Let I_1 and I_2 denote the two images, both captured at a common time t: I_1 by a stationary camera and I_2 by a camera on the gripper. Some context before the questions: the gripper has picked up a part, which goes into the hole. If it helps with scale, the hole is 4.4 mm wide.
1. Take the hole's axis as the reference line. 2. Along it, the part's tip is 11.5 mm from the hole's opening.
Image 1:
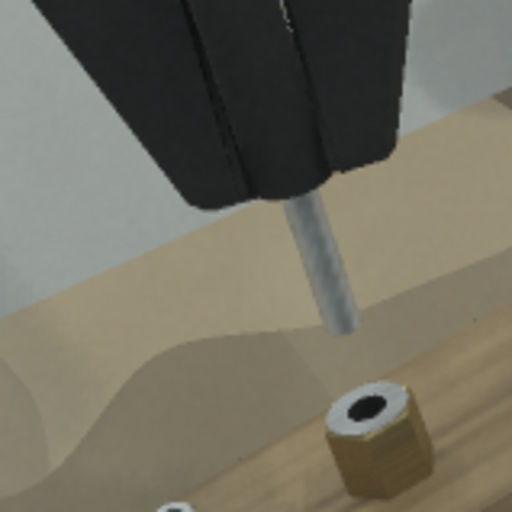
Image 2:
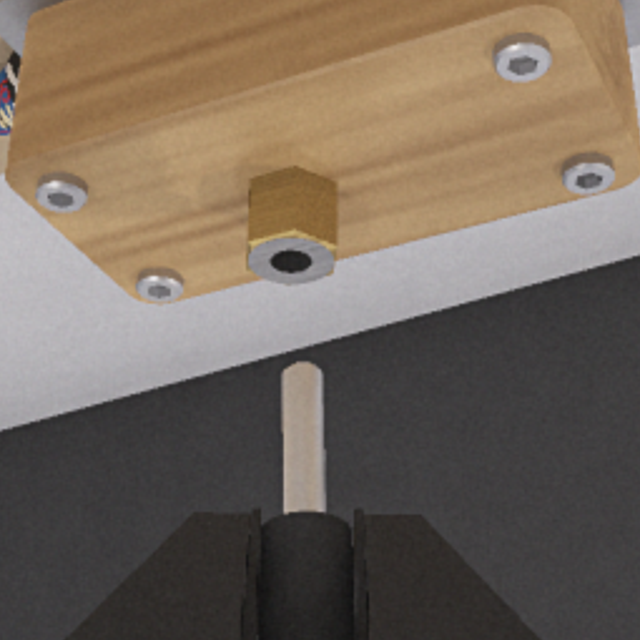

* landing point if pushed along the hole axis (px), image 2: (303, 273)
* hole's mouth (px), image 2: (291, 261)
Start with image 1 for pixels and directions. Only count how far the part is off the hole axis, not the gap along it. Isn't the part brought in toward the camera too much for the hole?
Yes
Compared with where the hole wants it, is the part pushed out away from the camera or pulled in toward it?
Pulled in
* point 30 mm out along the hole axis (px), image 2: (285, 534)
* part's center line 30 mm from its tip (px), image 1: (259, 75)
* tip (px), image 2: (302, 369)
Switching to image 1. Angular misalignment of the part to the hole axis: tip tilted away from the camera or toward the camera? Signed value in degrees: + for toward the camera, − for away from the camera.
4
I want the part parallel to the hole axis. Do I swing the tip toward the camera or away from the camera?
away
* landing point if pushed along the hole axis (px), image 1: (379, 417)
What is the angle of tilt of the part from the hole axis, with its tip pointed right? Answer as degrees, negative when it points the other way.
-2
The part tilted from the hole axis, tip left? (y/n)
yes
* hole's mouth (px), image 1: (367, 408)
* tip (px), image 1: (345, 329)
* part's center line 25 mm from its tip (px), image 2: (306, 602)
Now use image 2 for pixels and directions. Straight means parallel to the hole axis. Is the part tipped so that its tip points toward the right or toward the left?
Its tip points toward the left.
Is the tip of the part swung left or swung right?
It's swung left.
